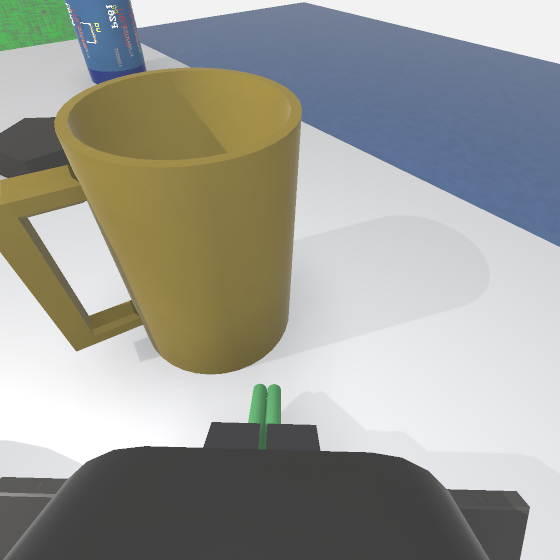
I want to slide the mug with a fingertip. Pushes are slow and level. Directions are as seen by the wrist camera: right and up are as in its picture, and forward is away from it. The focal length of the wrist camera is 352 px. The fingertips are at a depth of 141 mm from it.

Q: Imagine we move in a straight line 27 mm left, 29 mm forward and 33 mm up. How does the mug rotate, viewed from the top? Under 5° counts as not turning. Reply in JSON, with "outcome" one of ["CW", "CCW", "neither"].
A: {"outcome": "neither"}

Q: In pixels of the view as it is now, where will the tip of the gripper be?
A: (212, 320)

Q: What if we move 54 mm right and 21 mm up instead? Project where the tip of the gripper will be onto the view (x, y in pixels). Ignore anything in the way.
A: (402, 359)

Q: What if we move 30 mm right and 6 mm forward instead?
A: (339, 406)

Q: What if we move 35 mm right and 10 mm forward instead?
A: (348, 402)

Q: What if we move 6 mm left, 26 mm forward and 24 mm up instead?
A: (255, 340)

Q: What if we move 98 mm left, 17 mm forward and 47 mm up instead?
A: (48, 293)
